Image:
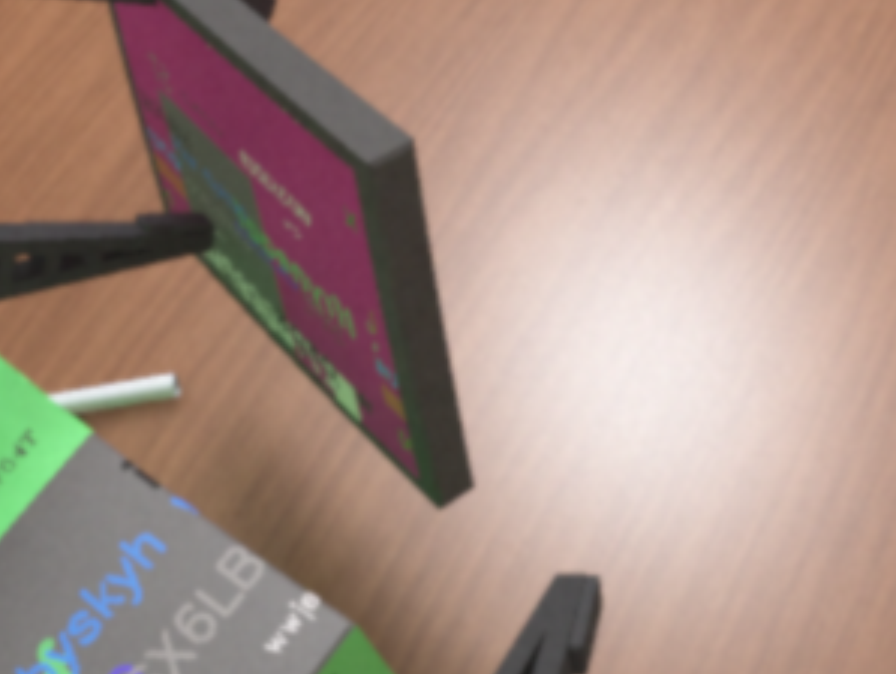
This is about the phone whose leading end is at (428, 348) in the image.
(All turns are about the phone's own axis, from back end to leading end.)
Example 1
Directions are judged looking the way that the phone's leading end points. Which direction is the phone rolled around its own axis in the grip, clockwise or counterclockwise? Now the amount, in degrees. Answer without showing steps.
Clockwise, 31°
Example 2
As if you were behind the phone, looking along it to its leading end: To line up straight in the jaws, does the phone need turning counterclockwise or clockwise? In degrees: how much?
Counterclockwise, 31°
